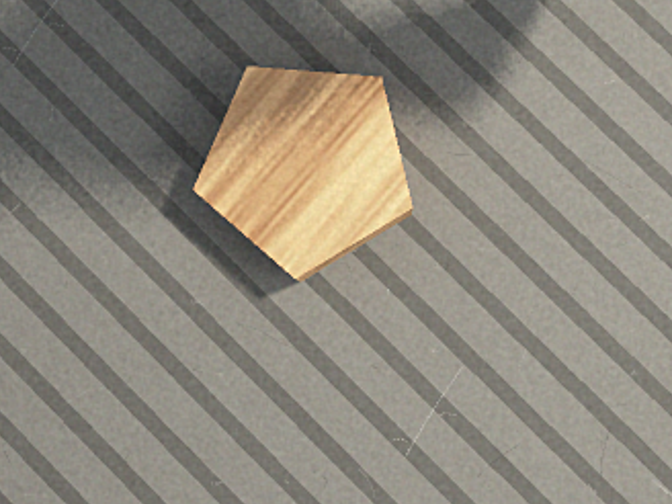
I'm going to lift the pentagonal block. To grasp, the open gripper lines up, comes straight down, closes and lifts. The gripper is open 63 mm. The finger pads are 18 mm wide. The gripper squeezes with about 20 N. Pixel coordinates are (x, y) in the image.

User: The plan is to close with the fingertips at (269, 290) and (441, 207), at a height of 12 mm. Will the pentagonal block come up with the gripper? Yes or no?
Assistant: Yes
